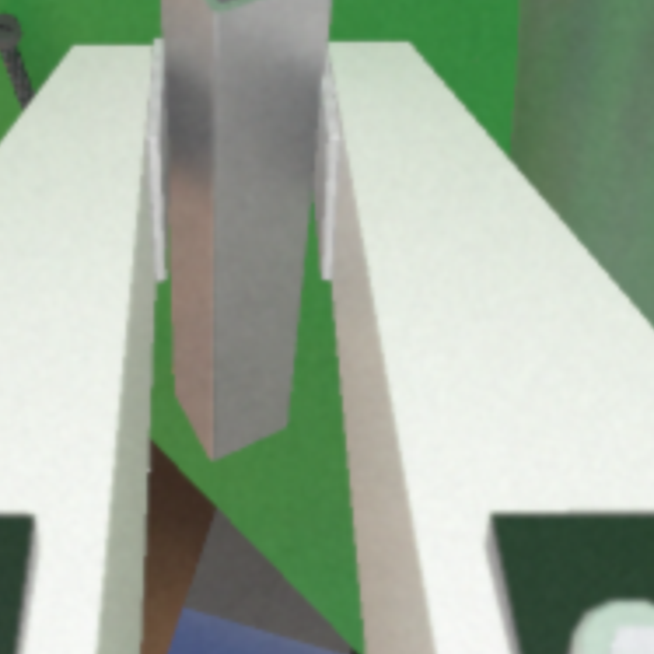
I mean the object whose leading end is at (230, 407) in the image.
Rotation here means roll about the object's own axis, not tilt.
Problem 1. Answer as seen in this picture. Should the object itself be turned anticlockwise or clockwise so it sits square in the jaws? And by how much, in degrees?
26 deg clockwise

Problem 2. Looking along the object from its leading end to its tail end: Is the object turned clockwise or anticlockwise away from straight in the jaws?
Clockwise

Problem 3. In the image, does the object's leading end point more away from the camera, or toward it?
Away

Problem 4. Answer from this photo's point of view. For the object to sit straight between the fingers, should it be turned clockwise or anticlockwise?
Clockwise
